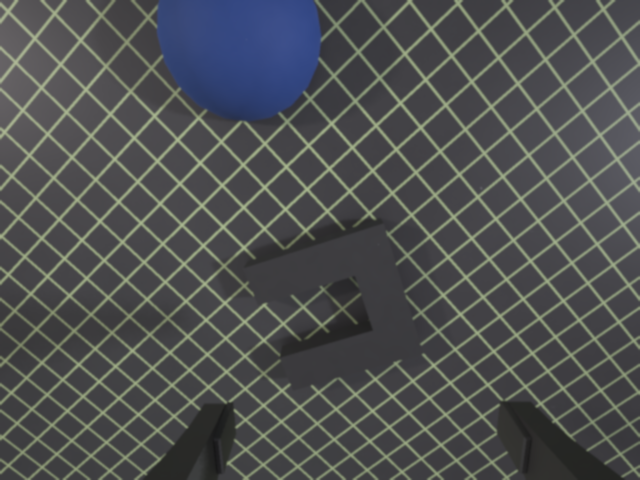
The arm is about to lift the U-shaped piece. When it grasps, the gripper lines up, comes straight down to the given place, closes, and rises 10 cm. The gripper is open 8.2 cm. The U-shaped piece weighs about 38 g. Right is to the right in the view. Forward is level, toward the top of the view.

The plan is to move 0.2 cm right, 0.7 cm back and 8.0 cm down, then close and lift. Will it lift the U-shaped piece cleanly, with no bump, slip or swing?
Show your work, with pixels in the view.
Open fingertips: (275, 321) and (434, 319)
Their height above the table: 0.5 cm
Way in: clear.
The fingers overlap it by 0.7 cm from their tips.
Width at the pads: 4.0 cm
Once gripped, the pads press on it about 10° from head-on.
Weight: about 38 g
Center of mass: (343, 304), 2.3 cm horizontally from the middle of where it's gripped
The pads can hold that.
Answer: Yes

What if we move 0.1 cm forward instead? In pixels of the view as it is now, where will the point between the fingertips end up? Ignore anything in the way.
(365, 413)

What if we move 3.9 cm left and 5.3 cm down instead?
(266, 332)

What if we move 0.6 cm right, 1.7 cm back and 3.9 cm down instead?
(370, 385)

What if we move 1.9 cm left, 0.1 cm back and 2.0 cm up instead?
(298, 473)
